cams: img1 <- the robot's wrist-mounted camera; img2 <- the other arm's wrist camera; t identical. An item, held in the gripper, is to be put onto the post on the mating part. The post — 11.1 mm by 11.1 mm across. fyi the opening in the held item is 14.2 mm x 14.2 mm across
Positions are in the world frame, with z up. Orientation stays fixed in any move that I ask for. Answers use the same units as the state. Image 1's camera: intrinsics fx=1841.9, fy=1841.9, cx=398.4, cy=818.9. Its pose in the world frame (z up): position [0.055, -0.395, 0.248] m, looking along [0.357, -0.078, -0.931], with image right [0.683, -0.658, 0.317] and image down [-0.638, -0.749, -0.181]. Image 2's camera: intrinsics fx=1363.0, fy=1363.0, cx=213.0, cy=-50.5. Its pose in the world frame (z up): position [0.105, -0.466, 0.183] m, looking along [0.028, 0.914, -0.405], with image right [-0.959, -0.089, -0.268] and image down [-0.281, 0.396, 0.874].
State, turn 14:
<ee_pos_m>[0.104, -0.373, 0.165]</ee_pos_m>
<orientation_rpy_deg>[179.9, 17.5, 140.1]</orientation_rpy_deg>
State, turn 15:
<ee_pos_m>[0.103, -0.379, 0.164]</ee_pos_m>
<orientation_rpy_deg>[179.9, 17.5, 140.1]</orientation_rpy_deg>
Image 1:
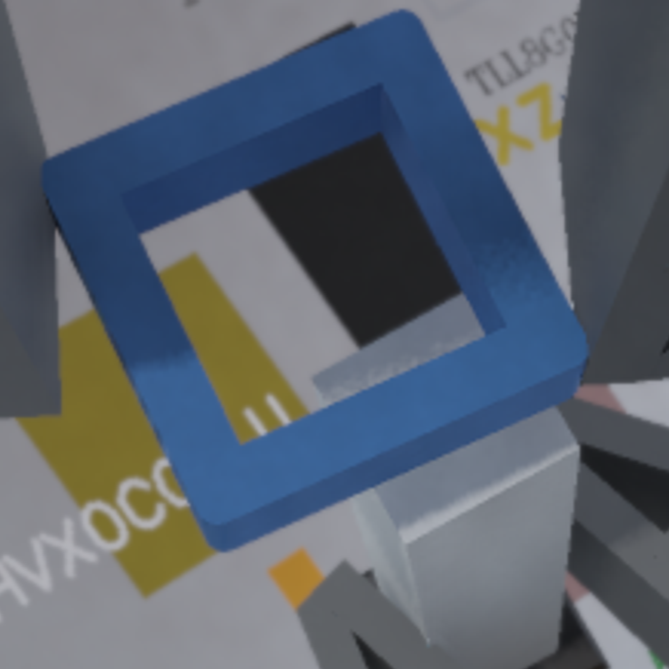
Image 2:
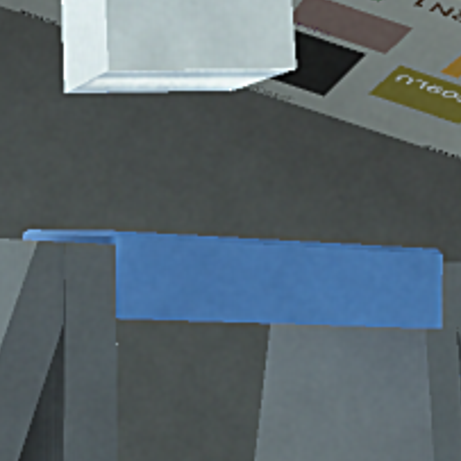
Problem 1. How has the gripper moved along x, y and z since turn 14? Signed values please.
[-0.001, -0.006, -0.001]
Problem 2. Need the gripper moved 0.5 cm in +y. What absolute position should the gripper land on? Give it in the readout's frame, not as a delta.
[0.103, -0.374, 0.164]
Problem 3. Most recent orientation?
[179.9, 17.5, 140.1]
